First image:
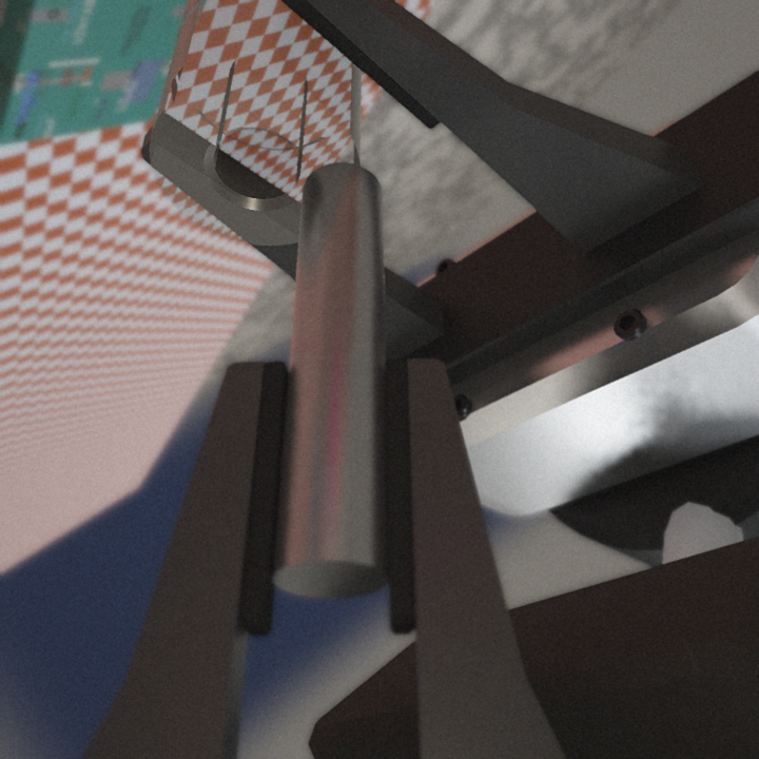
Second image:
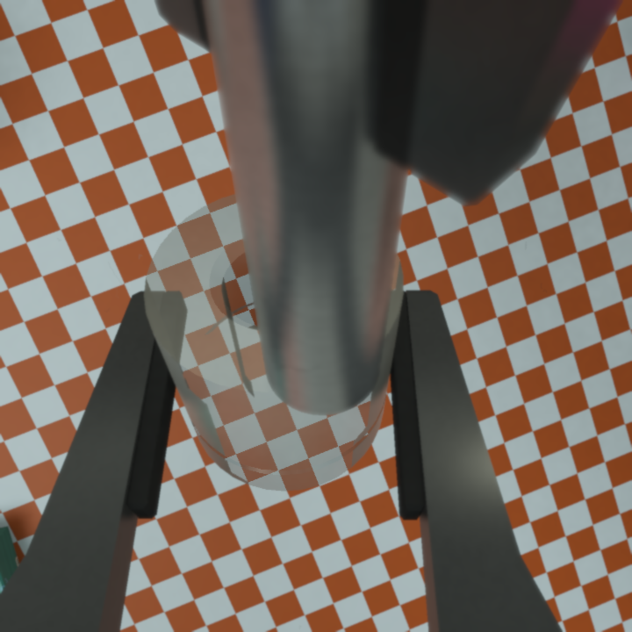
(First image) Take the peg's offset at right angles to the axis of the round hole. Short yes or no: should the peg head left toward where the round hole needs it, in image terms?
Yes
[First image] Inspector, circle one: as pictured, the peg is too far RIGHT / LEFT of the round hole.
Right
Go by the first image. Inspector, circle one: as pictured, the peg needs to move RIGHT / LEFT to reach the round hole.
Left
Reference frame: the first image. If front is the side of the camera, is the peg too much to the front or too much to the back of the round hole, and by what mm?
Too much to the back, 2.0 mm.
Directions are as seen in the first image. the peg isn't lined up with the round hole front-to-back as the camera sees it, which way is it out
back, away from the camera
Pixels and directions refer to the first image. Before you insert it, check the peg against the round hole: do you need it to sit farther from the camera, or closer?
Closer
